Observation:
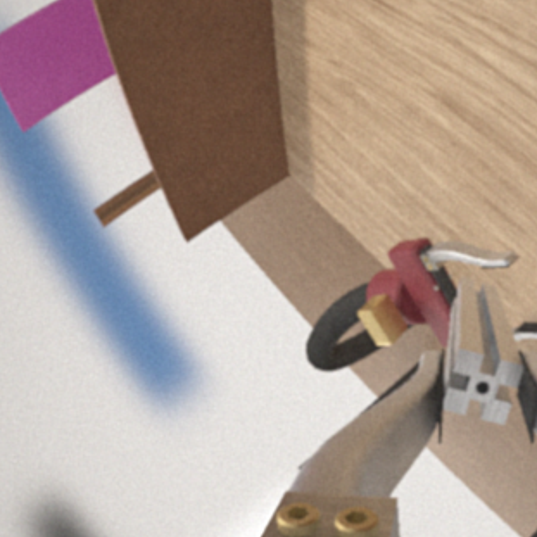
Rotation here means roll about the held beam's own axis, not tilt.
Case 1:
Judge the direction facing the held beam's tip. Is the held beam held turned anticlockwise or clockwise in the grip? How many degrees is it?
anticlockwise, 16°
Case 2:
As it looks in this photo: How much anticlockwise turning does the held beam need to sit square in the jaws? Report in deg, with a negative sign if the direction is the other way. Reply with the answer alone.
16
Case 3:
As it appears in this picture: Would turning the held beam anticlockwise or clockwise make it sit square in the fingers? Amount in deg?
anticlockwise, 16°
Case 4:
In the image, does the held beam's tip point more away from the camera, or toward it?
away
